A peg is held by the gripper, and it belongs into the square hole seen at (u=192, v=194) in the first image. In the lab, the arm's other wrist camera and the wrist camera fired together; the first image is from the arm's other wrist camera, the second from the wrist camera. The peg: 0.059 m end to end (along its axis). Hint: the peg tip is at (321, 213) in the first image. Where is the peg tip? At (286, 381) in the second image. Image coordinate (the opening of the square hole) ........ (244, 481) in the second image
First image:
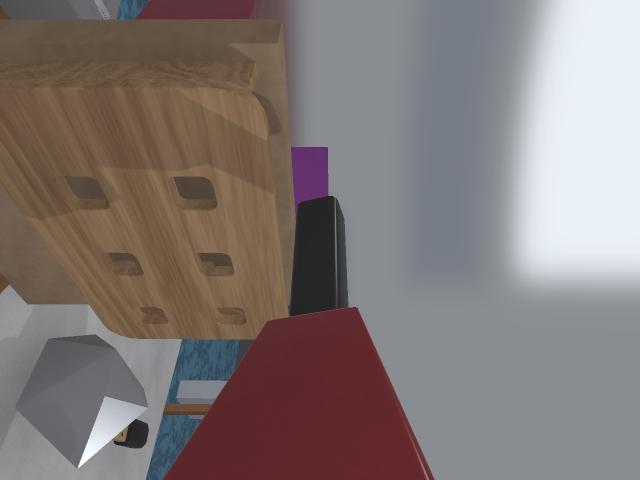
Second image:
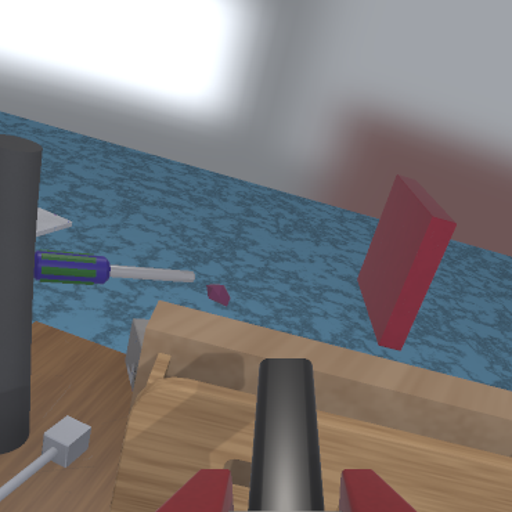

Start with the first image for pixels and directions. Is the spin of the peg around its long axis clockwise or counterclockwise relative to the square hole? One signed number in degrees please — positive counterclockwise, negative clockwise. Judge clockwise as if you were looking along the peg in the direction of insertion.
16
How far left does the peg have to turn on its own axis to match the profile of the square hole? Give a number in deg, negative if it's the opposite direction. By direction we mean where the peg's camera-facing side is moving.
-16
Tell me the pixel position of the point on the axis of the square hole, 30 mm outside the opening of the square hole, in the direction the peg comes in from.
(161, 287)
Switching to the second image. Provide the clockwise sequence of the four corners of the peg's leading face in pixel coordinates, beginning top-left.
(258, 358), (313, 358), (312, 403), (260, 403)
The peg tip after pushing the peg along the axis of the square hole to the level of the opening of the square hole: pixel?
(285, 362)
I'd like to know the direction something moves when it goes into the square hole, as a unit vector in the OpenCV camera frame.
[0.01, -0.46, 0.89]
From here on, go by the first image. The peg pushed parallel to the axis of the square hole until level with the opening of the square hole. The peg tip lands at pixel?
(321, 195)
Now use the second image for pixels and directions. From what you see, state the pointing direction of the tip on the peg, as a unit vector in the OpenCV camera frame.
[0.01, -0.46, 0.89]
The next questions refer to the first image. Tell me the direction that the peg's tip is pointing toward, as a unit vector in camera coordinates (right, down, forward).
[0.01, -0.73, 0.68]
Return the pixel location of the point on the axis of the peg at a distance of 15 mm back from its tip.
(320, 260)
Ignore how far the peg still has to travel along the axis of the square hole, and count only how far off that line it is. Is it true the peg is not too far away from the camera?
Yes
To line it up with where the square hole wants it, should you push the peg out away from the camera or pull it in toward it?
Push out
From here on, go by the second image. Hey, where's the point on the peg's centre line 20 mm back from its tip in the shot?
(286, 447)
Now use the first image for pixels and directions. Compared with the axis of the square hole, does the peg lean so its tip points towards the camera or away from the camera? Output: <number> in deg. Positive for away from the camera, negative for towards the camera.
0
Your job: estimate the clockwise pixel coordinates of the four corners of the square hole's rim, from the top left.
(165, 177), (210, 177), (218, 210), (176, 210)
